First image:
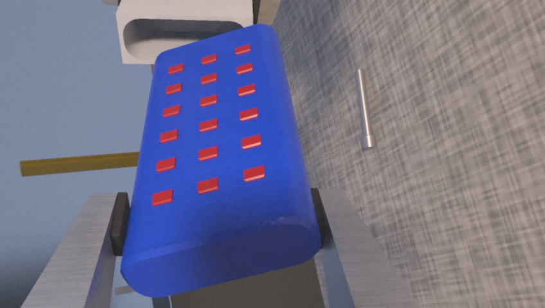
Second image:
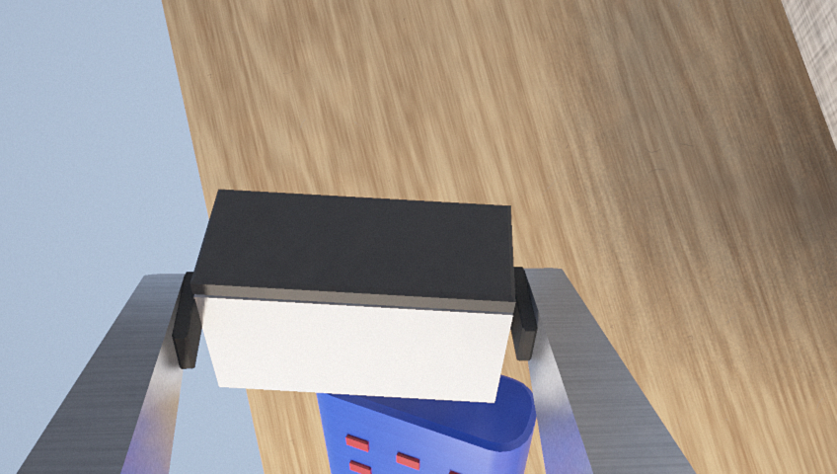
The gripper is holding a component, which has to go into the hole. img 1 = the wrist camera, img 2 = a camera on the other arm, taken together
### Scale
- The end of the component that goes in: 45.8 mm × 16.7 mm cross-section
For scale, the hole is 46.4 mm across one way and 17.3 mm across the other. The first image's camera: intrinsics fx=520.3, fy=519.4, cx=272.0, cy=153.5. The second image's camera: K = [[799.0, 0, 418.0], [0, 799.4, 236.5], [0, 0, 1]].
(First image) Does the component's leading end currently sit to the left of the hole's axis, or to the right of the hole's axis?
right

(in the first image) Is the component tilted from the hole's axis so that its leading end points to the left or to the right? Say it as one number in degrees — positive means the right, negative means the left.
-2

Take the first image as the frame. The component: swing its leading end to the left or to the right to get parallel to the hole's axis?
right

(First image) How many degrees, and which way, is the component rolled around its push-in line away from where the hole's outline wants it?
18° counterclockwise.

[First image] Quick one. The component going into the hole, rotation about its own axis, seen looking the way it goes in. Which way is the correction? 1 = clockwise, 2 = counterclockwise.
1

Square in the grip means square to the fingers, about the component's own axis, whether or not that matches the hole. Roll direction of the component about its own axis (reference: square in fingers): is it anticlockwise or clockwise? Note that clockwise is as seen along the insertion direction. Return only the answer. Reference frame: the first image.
anticlockwise
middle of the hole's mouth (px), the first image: [186, 41]
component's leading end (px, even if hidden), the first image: [217, 55]
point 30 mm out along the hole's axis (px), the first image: [179, 83]
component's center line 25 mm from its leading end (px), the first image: [218, 94]
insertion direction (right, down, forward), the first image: [-0.05, -0.64, 0.77]
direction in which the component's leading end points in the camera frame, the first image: [-0.09, -0.64, 0.76]
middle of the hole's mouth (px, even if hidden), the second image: [361, 347]
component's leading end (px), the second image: [423, 384]
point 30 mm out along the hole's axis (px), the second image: [364, 425]
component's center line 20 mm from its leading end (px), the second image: [422, 432]
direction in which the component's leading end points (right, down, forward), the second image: [0.00, -0.66, -0.75]
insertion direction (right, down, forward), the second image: [0.04, -0.66, -0.75]
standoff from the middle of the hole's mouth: 11 mm
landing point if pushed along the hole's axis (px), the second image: [425, 352]
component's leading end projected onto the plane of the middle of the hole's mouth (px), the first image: [218, 41]

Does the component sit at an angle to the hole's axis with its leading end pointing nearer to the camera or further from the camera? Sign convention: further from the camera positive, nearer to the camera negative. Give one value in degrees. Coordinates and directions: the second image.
0
